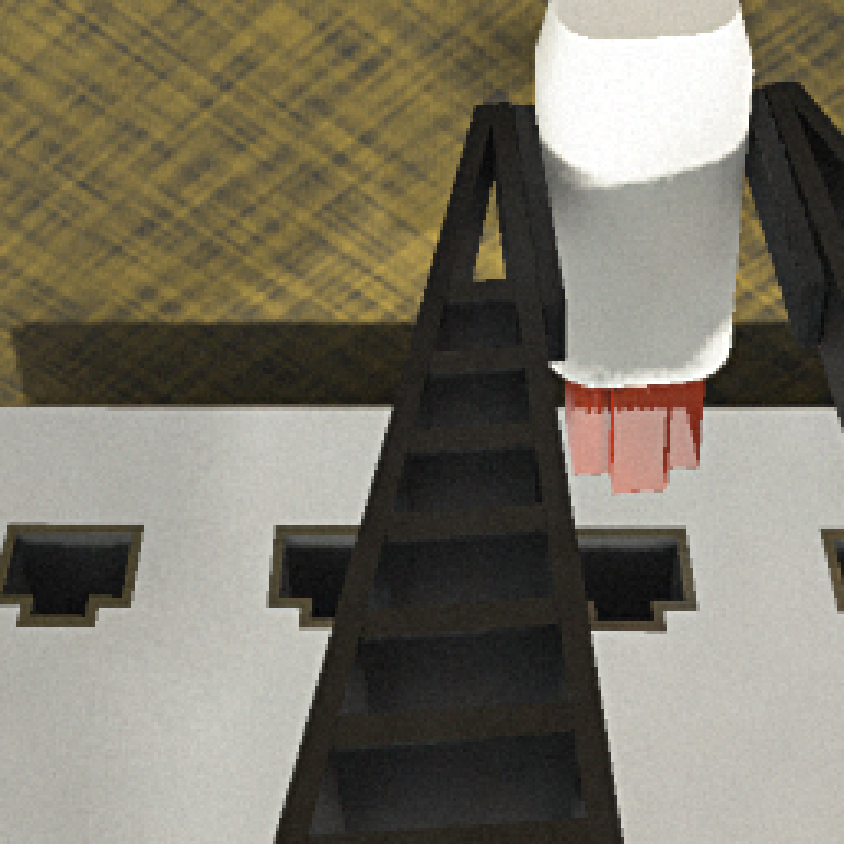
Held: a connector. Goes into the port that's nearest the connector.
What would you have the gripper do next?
Twist the connector 3° clockwise, as seen from its tail end. Then slide it straight in.
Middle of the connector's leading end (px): (630, 443)
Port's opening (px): (619, 568)
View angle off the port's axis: 35°
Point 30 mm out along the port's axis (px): (635, 367)
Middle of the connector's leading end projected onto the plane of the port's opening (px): (620, 569)
